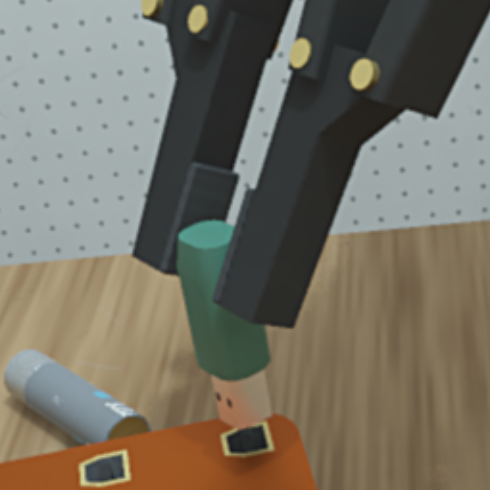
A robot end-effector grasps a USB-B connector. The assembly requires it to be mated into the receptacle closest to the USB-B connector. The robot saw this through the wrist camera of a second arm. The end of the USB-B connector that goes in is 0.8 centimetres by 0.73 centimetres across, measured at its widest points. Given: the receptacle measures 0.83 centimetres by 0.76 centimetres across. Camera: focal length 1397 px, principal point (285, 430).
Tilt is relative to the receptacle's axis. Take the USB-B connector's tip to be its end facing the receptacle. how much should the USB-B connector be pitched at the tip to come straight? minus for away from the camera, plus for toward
-2°
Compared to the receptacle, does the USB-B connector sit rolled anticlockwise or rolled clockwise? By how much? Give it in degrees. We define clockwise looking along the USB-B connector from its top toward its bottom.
29° anticlockwise
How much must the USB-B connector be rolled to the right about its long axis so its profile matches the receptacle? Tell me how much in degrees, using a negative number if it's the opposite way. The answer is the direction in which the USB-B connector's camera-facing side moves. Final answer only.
-29
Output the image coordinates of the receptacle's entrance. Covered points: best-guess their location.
(246, 440)
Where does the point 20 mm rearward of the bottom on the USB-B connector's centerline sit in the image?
(226, 325)
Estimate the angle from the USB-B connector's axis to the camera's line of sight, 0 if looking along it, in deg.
58
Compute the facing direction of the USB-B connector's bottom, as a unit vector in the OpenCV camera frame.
[0.14, 0.83, 0.54]
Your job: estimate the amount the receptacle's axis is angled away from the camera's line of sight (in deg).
55
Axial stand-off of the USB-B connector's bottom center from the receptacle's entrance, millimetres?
4.5 mm
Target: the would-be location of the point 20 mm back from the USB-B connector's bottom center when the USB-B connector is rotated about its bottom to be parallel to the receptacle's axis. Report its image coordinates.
(227, 326)
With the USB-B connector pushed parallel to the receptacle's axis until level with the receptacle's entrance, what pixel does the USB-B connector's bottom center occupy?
(247, 436)
